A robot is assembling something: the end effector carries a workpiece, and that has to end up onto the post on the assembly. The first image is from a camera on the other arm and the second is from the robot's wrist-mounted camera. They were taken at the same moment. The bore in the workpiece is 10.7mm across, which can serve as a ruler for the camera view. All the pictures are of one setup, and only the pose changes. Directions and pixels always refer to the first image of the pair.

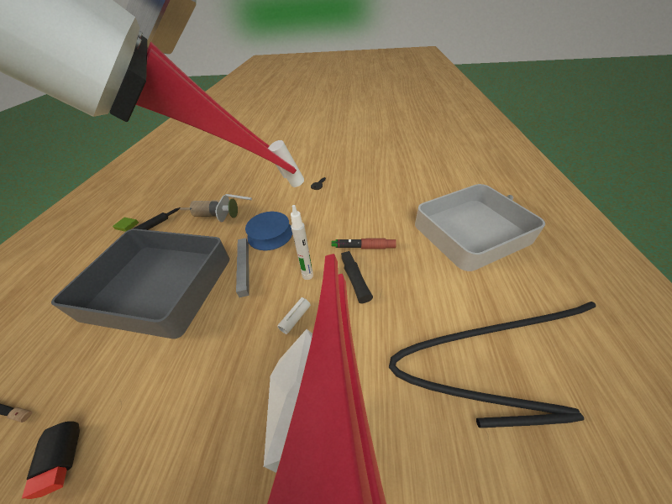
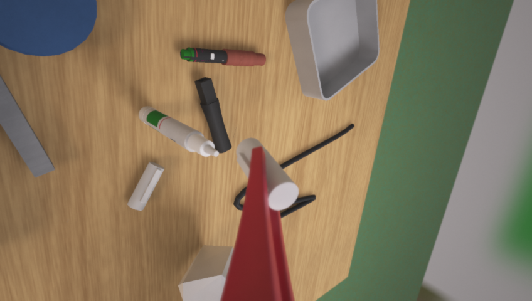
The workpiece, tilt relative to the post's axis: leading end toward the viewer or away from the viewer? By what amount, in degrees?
Away, 6°
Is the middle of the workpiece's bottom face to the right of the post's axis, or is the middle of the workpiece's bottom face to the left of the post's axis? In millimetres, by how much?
Right, 7.5 mm
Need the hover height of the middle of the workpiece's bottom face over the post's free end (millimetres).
19.9 mm

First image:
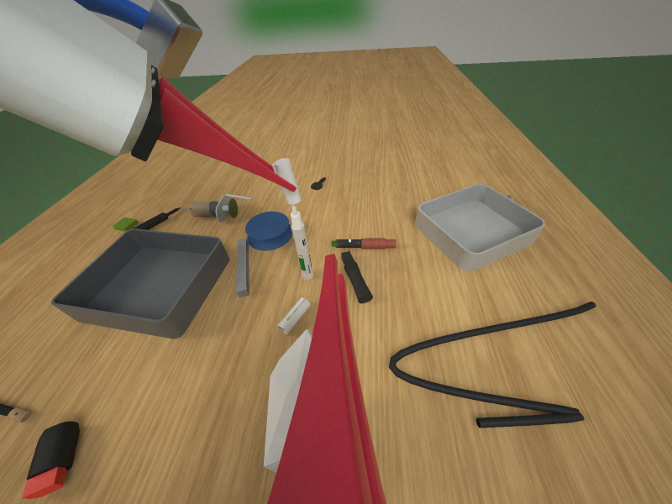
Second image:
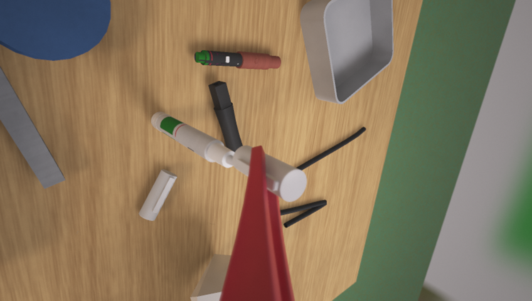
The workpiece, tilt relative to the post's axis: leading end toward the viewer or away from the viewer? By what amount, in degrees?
Toward, 5°
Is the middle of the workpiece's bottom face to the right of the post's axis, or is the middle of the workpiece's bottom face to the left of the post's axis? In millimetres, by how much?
Right, 1.6 mm
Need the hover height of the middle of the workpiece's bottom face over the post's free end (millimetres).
2.3 mm

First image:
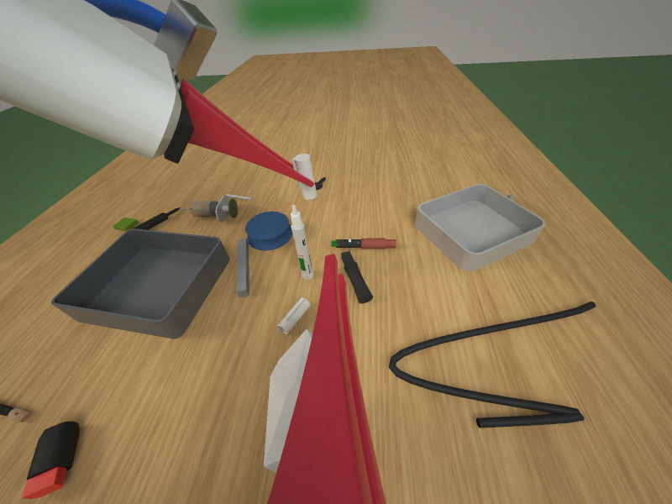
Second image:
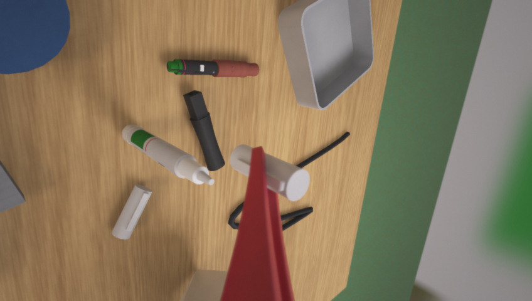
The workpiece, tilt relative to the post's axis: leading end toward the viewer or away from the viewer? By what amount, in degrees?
Toward, 1°
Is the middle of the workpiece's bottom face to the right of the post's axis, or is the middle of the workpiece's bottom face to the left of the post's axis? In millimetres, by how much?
Right, 16.4 mm
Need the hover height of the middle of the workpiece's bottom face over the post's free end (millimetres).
3.4 mm

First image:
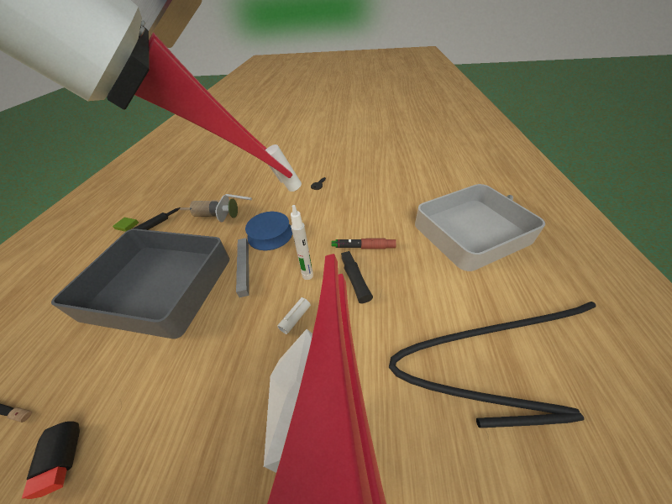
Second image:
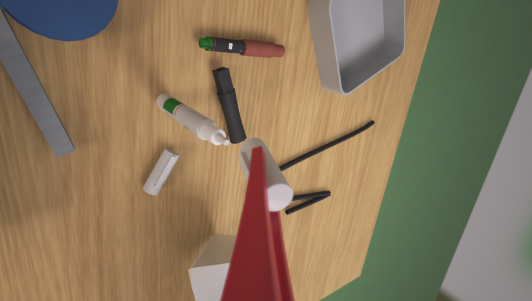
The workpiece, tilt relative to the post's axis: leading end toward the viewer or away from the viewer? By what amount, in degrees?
Away, 4°
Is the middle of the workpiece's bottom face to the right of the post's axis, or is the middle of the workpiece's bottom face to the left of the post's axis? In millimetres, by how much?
Right, 4.4 mm
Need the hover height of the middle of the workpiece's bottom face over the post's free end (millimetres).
18.8 mm
